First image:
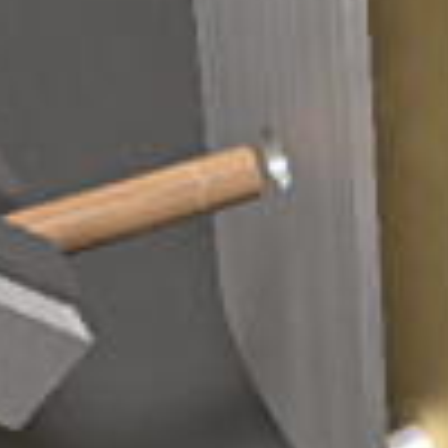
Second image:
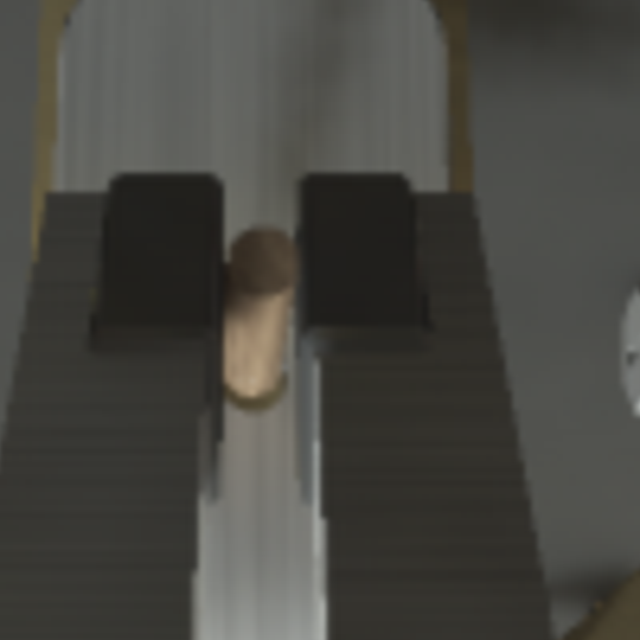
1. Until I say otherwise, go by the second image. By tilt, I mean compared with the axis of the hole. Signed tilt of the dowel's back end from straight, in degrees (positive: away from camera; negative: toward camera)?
-4°
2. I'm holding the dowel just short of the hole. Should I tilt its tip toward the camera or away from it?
Toward the camera.
